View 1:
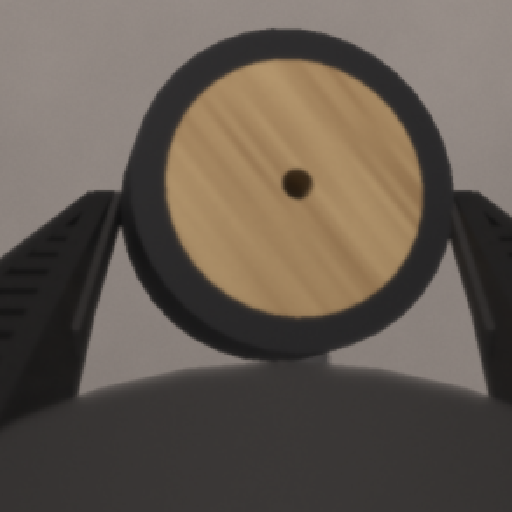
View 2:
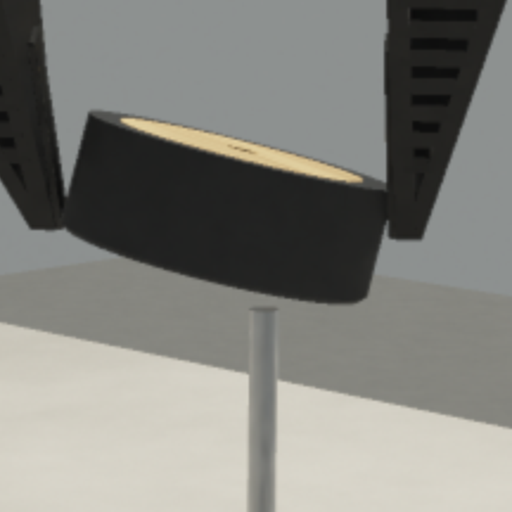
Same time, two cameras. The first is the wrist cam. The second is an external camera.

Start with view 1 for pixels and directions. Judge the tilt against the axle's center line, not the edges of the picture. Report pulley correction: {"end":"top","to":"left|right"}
{"end":"top","to":"left"}

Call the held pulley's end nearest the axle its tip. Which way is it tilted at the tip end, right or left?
left

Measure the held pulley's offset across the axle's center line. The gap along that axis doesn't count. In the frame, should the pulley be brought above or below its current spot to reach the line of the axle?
Below

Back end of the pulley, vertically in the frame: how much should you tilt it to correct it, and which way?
4°, down

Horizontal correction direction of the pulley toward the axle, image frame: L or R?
R

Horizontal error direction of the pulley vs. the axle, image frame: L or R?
L
